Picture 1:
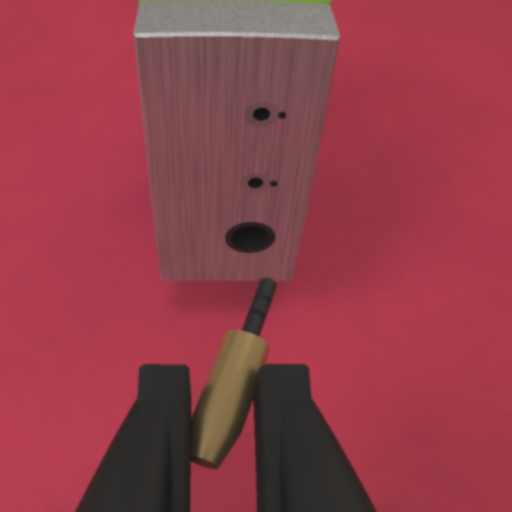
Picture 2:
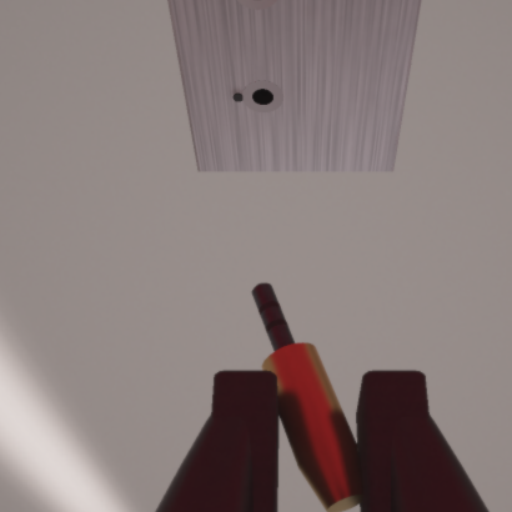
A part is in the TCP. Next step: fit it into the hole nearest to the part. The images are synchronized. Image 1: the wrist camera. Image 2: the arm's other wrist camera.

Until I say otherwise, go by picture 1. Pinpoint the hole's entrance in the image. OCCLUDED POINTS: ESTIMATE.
(261, 114)
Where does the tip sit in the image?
(269, 281)
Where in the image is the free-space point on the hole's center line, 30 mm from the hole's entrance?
(270, 207)
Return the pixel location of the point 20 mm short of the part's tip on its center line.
(236, 372)
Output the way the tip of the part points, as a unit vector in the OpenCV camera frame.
[0.34, -0.81, 0.48]
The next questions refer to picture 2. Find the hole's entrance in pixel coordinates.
(262, 96)
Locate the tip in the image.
(260, 287)
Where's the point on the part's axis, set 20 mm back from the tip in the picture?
(302, 393)
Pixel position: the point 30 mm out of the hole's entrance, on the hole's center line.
(258, 215)
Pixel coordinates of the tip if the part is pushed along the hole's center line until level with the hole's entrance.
(267, 87)
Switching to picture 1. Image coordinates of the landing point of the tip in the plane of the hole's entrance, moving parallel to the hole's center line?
(256, 121)
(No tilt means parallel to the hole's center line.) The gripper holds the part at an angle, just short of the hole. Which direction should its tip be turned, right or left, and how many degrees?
Left, 20 degrees
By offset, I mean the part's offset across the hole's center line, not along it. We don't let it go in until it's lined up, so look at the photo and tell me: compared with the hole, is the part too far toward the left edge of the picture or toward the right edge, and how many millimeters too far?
Toward the left edge, 1.4 mm
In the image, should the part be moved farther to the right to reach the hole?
Yes
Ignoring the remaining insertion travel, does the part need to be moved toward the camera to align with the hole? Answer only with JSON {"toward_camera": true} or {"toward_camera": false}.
{"toward_camera": true}
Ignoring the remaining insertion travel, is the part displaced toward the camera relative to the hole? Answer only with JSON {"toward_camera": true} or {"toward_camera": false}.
{"toward_camera": false}
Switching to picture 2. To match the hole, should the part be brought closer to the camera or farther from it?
Farther
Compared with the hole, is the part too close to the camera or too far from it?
Too close
